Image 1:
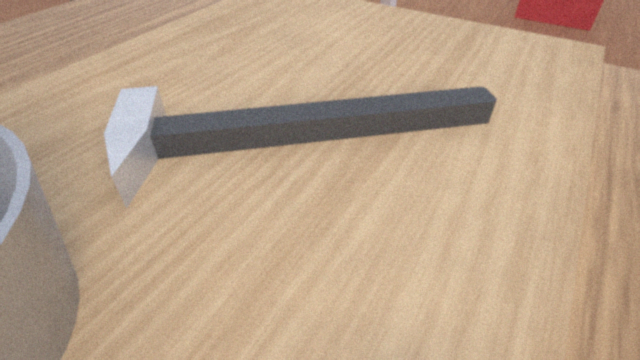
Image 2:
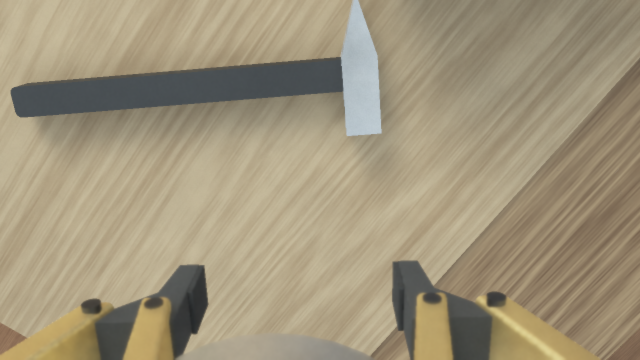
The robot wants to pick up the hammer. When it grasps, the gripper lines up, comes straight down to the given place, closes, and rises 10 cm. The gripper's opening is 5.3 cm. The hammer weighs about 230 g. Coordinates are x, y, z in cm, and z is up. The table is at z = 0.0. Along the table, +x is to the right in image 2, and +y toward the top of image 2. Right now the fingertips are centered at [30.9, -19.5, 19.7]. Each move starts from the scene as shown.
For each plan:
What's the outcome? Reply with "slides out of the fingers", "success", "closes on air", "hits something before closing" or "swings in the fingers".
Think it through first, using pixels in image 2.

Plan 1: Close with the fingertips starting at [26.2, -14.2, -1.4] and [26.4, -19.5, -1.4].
Open fingertips: [238, 35] and [244, 120]
Their height above the table: -1.4 cm
Way in: a finger hits the table at [224, 35].
Answer: hits something before closing

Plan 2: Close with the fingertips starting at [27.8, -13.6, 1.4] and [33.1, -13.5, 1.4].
Open fingertips: [258, 28] and [353, 26]
Their height above the table: 1.4 cm
Way in: a finger hits the hammer at [354, 15].
Answer: hits something before closing

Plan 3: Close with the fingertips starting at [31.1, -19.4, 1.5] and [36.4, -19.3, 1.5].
Open fingertips: [317, 130] and [407, 128]
Their height above the table: 1.5 cm
Way in: clear.
The fingers overlap it by 0.5 cm from their tips.
Width at the pads: 1.9 cm
Once gripped, the pads press on it head-on.
Weight: about 230 g
Center of mass: [334, 79], 3.2 cm horizontally from the middle of where it's gripped
The pads can hold that.
Answer: success

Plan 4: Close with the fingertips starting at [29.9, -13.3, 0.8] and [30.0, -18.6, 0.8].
Open fingertips: [297, 22] and [298, 114]
Their height above the table: 0.8 cm
Way in: clear.
The fingers overlap it by 0.7 cm from their tips.
Width at the pads: 1.7 cm
Once gripped, the pads press on it head-on.
Weight: about 230 g
Center of mass: [334, 79], 2.1 cm horizontally from the middle of where it's gripped
The pads can hold that.
Answer: success

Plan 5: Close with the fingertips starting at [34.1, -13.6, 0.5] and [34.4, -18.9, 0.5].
Open fingertips: [370, 28] and [373, 119]
Their height above the table: 0.5 cm
Way in: a finger hits the hammer at [364, 126].
Answer: hits something before closing
